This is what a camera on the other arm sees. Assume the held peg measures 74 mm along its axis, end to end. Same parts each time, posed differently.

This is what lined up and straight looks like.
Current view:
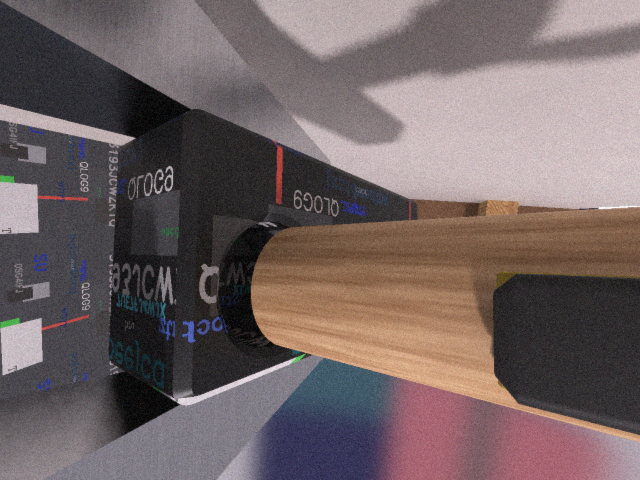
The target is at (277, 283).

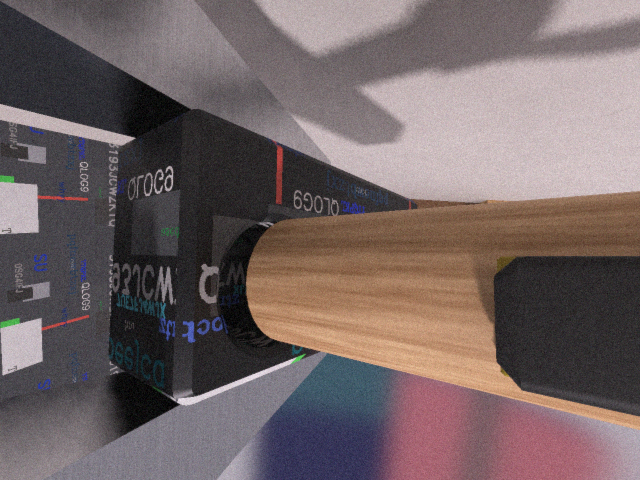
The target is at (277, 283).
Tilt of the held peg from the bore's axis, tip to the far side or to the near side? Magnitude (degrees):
Near side, 0.6°
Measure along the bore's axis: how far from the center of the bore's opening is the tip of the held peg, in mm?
4.4 mm

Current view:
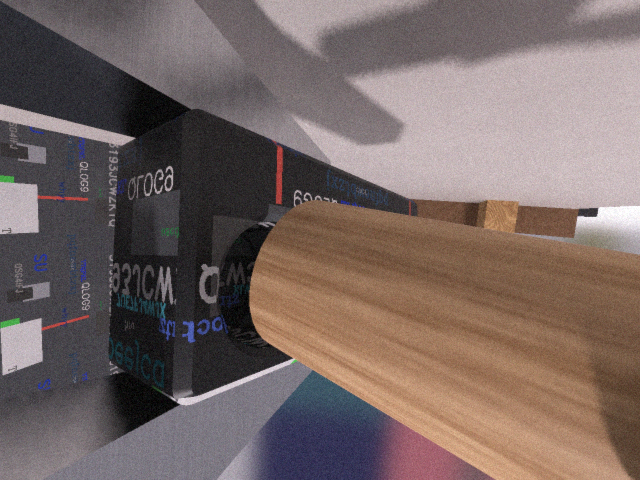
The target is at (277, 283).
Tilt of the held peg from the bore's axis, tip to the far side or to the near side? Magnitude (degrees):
Near side, 2.4°
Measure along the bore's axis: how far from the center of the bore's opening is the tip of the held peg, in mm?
15.8 mm

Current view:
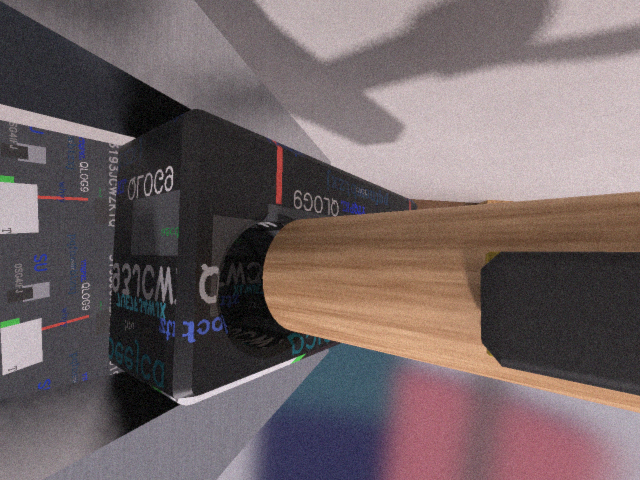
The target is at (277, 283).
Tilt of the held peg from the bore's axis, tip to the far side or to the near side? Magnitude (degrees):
Far side, 1.7°
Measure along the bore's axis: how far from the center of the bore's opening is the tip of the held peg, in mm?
3.1 mm

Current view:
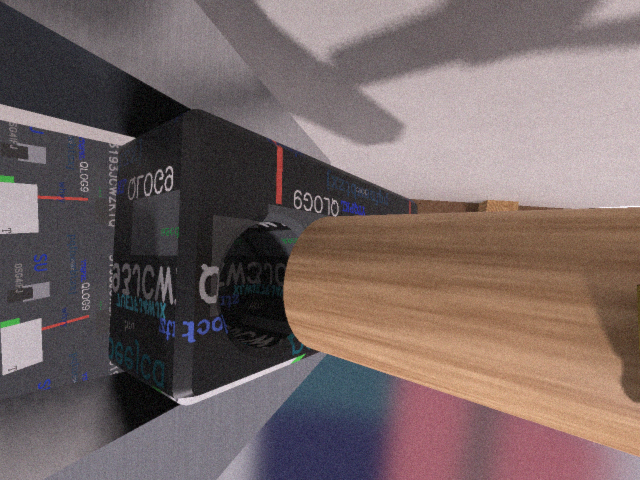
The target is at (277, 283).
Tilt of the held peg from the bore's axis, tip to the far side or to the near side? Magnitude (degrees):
Far side, 1.6°
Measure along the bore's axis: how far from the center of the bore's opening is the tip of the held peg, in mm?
14.5 mm

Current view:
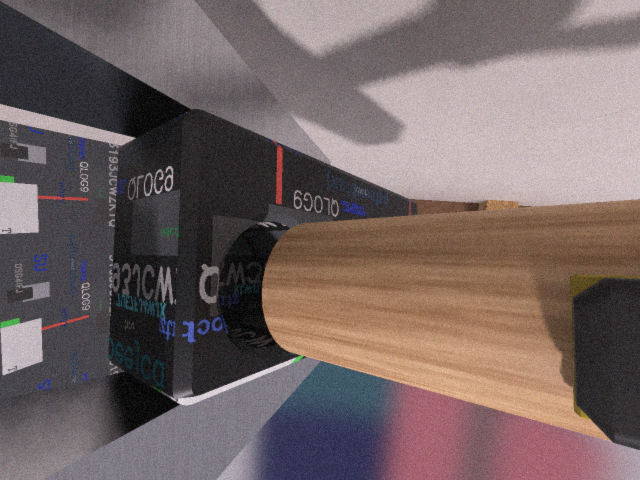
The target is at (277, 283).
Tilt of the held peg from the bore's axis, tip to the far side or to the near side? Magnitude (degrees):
Far side, 0.3°
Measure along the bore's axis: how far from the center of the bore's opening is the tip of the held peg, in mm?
10.3 mm

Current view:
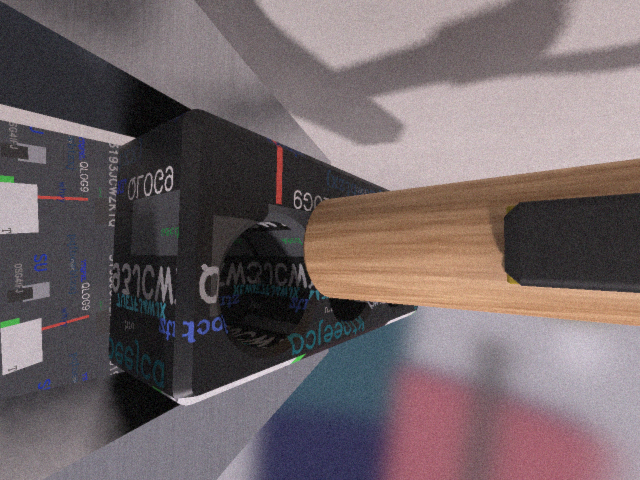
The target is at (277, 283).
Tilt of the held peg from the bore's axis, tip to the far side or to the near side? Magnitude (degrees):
Near side, 1.9°
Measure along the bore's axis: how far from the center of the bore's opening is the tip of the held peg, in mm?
3.4 mm

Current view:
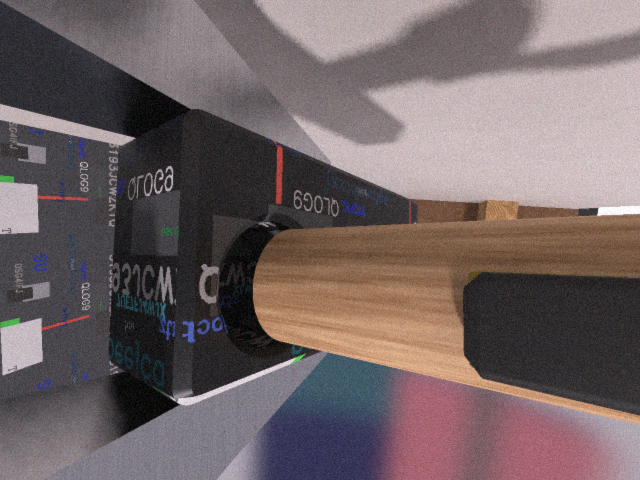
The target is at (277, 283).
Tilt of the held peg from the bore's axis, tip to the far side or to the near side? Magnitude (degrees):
Near side, 2.6°
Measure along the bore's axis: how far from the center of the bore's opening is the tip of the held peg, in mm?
0.7 mm
